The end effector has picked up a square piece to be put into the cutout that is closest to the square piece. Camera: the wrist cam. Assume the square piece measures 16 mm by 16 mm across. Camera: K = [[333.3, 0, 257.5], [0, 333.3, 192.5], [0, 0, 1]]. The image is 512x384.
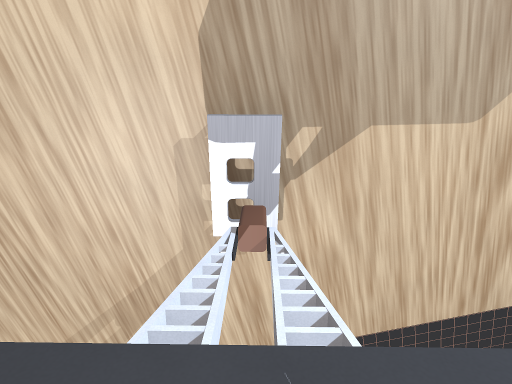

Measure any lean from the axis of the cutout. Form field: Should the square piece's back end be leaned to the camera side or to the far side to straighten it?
The back end should be leaned 10° to the far side.
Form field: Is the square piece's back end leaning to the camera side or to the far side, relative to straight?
The back end leans 10° to the camera side.
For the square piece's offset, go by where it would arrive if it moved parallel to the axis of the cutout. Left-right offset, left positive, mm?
-9 mm
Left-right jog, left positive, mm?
9 mm
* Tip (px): (253, 216)
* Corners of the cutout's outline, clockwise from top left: (227, 199), (253, 199), (253, 221), (228, 221)
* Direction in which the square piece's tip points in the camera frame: [0.01, -0.27, 0.96]
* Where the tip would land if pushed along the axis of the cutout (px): (253, 209)
